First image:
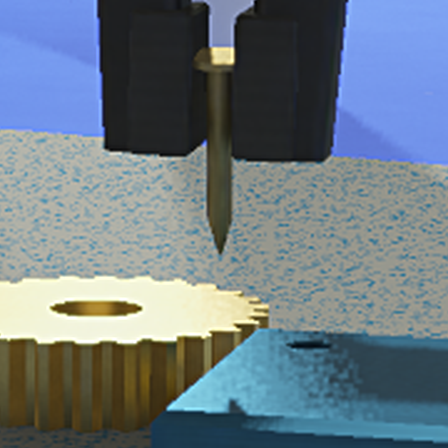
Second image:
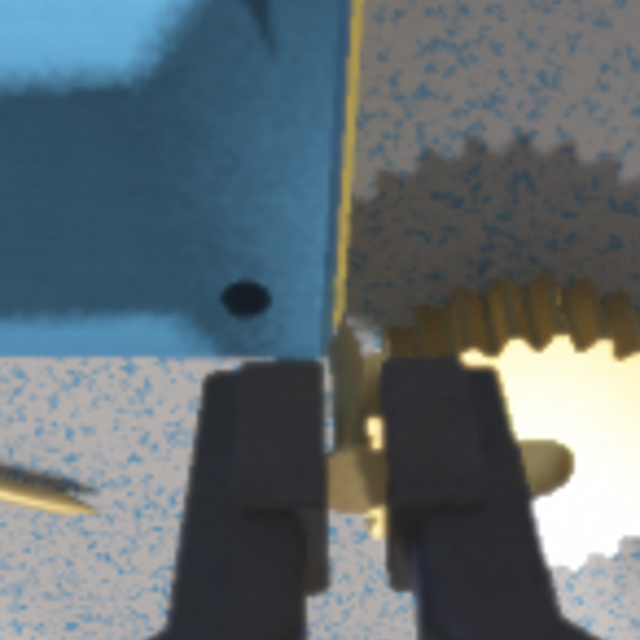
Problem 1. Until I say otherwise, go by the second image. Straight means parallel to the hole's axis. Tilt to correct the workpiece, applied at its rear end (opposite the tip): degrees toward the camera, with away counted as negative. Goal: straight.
-9°
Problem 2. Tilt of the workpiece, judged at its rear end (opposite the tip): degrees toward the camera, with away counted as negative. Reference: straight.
9°
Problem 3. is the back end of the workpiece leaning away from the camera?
no
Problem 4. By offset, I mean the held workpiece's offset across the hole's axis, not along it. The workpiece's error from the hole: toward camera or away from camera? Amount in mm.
Toward camera, 8 mm.
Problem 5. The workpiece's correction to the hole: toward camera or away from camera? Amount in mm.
Away from camera, 8 mm.
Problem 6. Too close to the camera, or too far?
Too close.
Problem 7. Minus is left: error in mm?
11 mm
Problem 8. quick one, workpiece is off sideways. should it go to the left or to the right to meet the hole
to the left
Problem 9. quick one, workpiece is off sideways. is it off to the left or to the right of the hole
to the right
